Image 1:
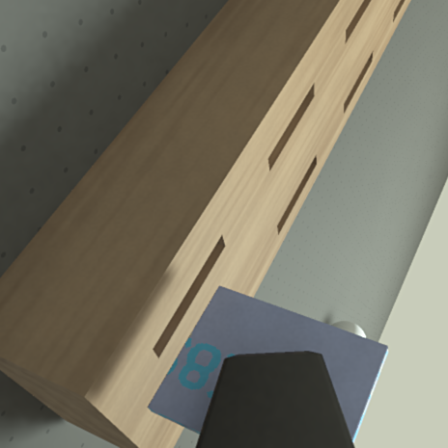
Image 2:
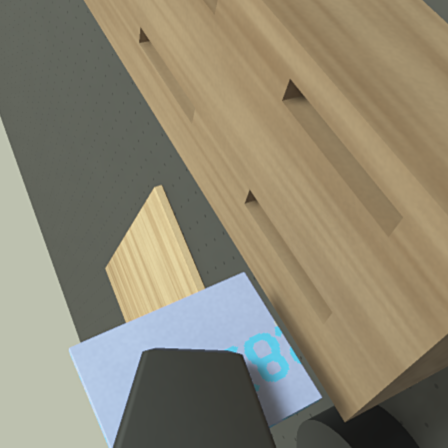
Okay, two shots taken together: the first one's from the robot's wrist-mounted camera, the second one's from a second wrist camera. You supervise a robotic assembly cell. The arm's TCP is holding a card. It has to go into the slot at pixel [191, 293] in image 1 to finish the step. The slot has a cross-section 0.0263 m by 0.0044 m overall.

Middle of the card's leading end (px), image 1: (186, 344)
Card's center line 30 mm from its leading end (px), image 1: (350, 412)
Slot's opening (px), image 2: (284, 253)
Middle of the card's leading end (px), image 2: (280, 333)
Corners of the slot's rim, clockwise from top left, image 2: (249, 189), (332, 312), (323, 324), (244, 203)
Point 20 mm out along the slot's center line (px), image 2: (181, 293)
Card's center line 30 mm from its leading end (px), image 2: (111, 415)
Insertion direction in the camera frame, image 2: [0.88, -0.29, 0.38]
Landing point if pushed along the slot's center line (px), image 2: (310, 319)
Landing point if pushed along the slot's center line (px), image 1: (155, 331)
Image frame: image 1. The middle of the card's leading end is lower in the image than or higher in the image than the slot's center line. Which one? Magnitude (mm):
Lower, 8.7 mm
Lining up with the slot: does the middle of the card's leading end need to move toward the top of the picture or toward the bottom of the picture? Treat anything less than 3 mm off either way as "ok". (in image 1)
Up
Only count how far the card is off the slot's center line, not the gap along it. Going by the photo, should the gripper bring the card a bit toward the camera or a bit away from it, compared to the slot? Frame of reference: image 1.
A bit away from the camera, 8.0 mm.
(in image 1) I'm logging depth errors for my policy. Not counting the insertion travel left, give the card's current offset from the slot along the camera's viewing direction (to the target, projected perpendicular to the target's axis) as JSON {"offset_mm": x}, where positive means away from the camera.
{"offset_mm": -8.0}
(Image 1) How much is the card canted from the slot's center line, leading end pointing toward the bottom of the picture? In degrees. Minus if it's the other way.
1
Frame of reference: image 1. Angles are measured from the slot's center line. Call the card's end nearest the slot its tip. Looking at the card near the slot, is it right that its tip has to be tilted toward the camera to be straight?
Yes
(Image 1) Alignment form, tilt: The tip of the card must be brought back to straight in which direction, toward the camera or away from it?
The tip must be brought back 4° toward the camera.
